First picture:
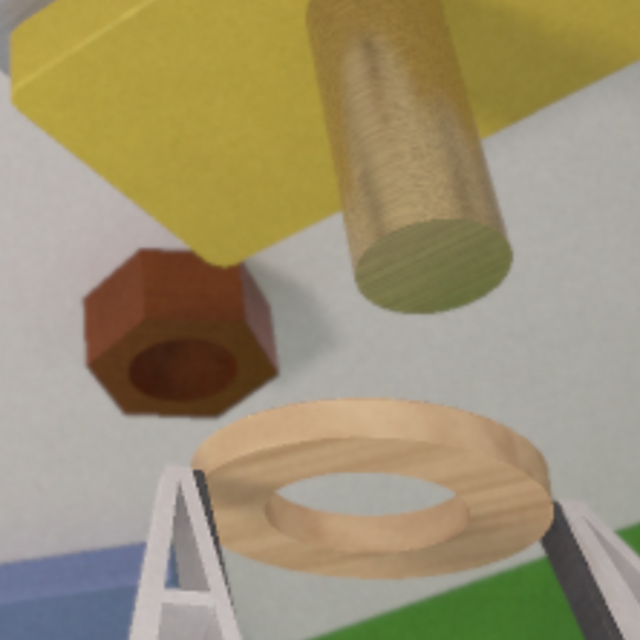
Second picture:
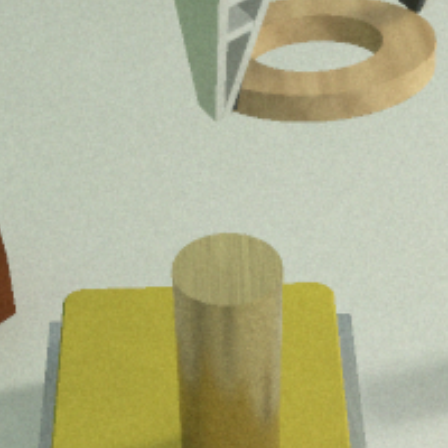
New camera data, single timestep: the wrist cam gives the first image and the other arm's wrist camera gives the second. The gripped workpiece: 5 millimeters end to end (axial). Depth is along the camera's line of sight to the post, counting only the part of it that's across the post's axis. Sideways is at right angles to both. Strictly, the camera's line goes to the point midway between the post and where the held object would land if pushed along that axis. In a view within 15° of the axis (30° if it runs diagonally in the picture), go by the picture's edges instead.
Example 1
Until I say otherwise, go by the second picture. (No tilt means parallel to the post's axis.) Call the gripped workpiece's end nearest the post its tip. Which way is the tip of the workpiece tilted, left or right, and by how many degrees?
Right, 2 degrees

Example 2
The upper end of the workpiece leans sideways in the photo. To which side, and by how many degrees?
Left, 2°

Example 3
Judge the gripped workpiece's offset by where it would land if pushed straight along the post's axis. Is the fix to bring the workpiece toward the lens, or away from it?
Toward the lens, 8.3 mm.

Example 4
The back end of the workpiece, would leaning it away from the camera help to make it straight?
No

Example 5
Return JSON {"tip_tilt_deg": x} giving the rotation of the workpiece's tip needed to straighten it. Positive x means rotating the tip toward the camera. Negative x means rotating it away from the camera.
{"tip_tilt_deg": -9}

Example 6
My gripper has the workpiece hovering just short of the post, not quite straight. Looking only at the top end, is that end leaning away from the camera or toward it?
Away from the camera.

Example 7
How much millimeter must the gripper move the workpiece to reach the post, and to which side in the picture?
15.2 mm to the left

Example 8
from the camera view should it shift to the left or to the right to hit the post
to the left
